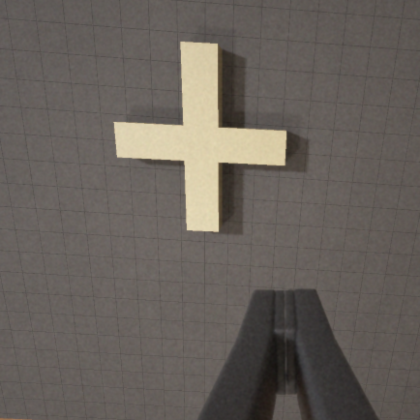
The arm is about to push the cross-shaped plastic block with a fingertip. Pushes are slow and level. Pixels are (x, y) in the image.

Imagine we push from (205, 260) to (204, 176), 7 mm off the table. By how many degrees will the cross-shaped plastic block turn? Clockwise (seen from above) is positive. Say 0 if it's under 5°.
0
